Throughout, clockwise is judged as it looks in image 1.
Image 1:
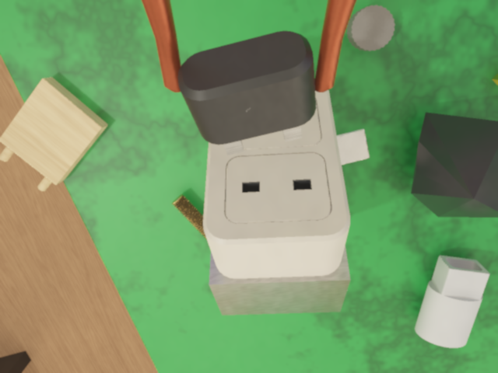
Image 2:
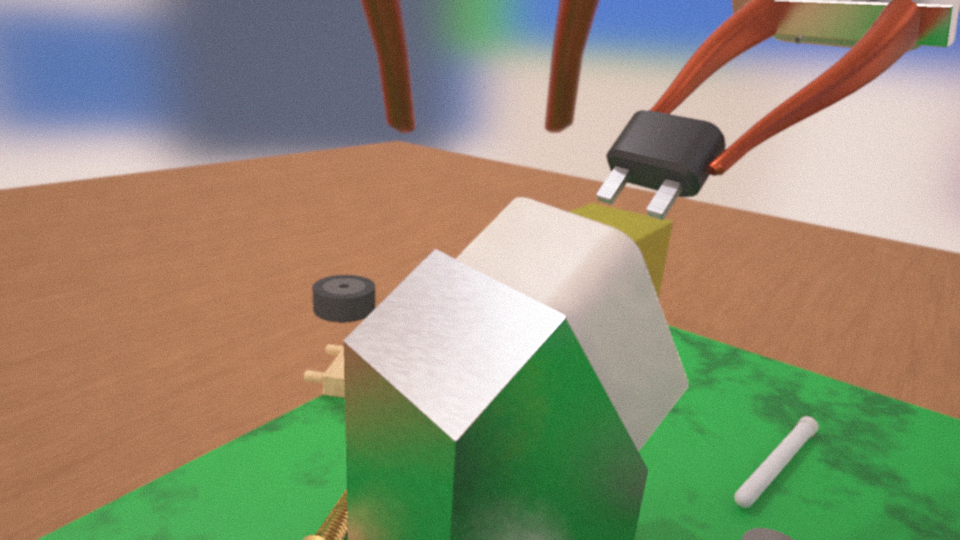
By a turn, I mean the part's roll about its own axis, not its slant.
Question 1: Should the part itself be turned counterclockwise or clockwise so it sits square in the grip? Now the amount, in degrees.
9 degrees clockwise
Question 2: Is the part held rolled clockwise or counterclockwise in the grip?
Counterclockwise
